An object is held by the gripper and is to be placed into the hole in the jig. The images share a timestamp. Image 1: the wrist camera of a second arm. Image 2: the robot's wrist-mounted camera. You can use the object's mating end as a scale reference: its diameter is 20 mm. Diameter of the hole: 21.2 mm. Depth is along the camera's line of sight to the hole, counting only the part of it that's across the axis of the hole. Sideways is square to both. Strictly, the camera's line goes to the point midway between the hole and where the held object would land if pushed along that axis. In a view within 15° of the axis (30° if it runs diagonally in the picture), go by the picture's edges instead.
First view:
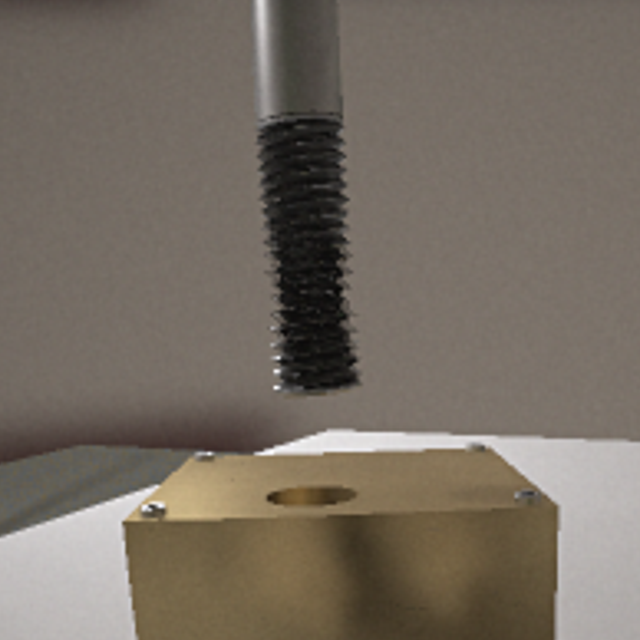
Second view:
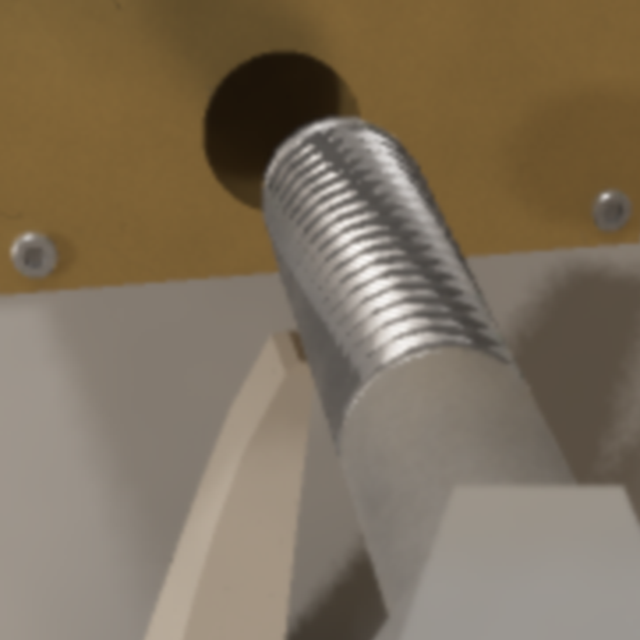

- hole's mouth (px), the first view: (311, 495)
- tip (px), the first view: (319, 390)
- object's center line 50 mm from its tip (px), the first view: (302, 165)
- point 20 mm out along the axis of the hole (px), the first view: (308, 407)
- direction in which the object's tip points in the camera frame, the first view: [0.07, 0.98, 0.21]
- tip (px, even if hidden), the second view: (341, 195)
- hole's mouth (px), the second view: (283, 134)
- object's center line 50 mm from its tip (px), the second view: (421, 393)
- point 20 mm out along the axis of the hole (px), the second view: (315, 188)
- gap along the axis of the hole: 24 mm
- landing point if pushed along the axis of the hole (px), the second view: (302, 131)
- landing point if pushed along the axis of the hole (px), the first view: (323, 495)
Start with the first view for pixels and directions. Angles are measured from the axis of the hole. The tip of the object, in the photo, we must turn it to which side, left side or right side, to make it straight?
left
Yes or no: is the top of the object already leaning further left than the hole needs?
yes
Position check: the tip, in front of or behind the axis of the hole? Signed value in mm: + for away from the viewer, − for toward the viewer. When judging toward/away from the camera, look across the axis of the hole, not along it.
0
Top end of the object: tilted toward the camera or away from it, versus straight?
Toward
